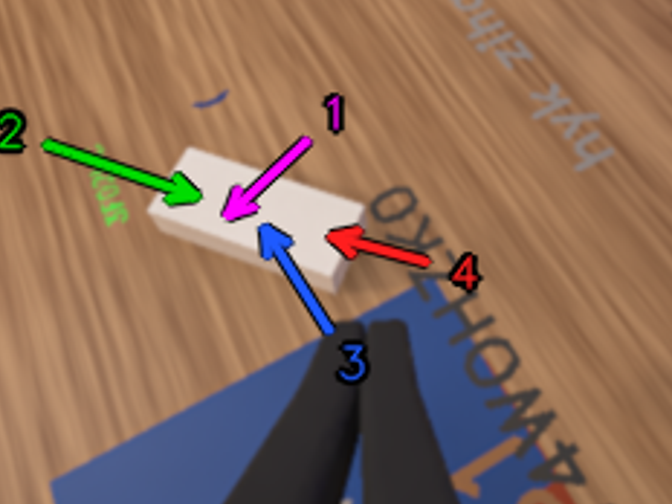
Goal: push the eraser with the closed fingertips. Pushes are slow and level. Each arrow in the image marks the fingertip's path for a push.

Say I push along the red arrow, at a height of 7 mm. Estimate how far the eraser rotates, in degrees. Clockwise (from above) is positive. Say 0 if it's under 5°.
0
